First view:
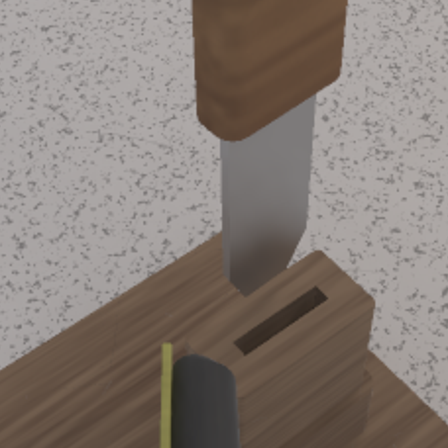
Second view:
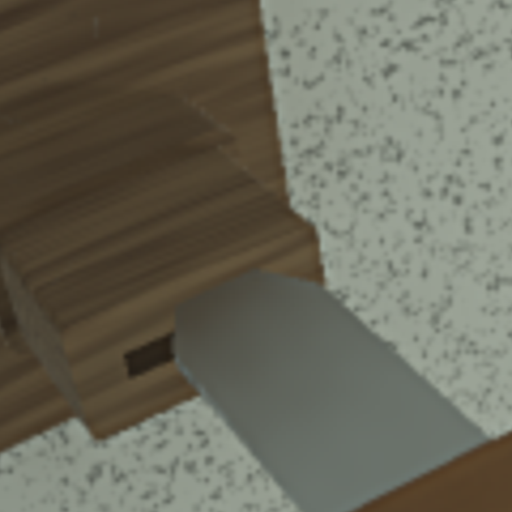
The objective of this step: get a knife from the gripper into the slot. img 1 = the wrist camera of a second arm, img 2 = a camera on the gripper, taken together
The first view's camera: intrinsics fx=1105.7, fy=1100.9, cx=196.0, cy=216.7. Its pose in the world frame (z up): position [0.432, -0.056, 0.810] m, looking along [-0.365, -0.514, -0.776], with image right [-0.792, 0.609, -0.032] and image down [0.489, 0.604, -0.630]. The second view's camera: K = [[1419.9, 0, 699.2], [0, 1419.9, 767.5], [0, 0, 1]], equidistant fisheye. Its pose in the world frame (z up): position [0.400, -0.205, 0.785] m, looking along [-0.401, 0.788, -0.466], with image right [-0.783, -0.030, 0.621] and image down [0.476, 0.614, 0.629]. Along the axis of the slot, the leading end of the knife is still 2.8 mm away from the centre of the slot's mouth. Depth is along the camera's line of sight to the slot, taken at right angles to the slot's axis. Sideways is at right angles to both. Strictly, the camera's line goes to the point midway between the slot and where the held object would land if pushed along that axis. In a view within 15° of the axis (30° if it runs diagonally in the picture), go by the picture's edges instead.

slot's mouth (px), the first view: [281, 320]
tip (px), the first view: [264, 281]
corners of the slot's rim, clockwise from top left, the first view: [232, 342], [315, 285], [329, 298], [245, 355]
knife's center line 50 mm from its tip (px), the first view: [271, 43]
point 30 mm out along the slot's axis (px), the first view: [287, 197]
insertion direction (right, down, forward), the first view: [0.03, 0.63, 0.78]
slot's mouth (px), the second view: [203, 332]
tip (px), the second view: [216, 290]
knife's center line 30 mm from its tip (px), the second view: [360, 438]
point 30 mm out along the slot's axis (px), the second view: [339, 482]
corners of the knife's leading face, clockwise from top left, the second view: [175, 305], [255, 268], [256, 275], [177, 312]
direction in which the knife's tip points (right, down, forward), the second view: [-0.62, -0.63, 0.47]
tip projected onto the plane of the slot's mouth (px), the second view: [205, 278]
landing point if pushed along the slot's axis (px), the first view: [264, 291]
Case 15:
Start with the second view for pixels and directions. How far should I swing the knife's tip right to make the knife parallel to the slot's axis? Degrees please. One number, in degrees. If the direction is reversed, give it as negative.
0
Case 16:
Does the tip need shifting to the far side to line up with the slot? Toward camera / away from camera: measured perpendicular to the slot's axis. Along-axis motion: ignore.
yes
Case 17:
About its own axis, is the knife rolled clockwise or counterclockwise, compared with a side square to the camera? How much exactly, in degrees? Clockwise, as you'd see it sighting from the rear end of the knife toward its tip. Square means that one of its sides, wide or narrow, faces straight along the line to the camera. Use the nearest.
clockwise, 24 degrees
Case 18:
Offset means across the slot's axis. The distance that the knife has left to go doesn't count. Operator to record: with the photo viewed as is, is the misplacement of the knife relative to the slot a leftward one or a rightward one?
Rightward
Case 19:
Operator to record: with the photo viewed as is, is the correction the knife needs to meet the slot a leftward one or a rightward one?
Leftward
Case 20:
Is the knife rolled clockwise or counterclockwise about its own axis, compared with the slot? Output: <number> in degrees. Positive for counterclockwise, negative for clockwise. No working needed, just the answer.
+2
